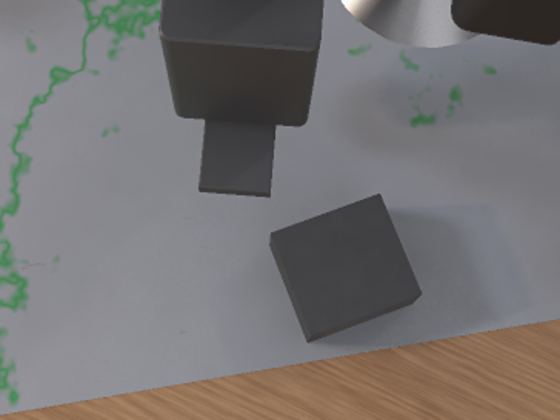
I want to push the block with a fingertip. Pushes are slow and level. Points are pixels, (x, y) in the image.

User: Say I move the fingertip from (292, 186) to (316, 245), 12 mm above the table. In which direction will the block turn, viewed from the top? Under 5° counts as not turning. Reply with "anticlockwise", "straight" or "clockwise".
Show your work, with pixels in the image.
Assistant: In the image, it goes mostly down.
The center of mass is at (343, 269).
The push's line passes left of the center of mass.
Pushing down, left of the center of mass, turns it counterclockwise.
Answer: anticlockwise
